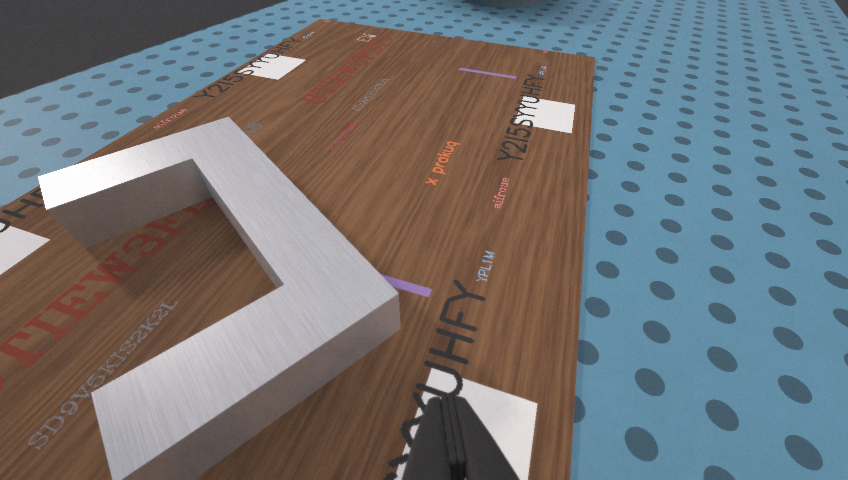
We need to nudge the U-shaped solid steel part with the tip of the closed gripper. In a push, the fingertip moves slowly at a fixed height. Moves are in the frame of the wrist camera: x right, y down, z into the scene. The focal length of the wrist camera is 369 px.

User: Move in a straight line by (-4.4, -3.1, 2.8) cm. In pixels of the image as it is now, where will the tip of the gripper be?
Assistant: (326, 289)

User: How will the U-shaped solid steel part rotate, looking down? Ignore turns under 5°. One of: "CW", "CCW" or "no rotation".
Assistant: no rotation

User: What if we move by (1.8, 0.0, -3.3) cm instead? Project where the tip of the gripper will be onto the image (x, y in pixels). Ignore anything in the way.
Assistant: (538, 472)

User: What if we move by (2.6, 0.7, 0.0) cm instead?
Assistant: (531, 427)

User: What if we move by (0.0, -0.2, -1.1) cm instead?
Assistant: (448, 414)
